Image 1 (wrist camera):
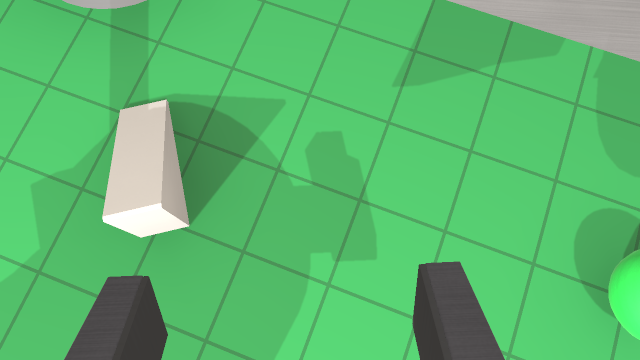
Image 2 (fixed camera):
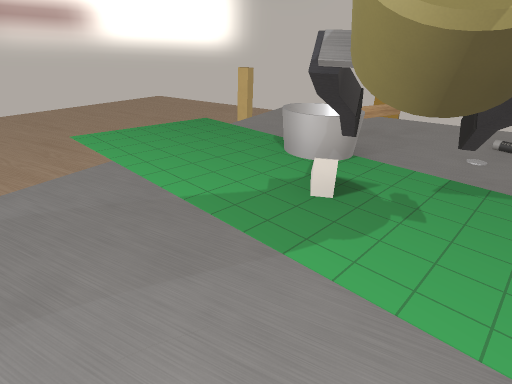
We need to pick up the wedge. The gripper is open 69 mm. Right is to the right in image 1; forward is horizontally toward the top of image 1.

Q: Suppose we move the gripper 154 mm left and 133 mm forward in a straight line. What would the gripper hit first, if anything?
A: Nothing
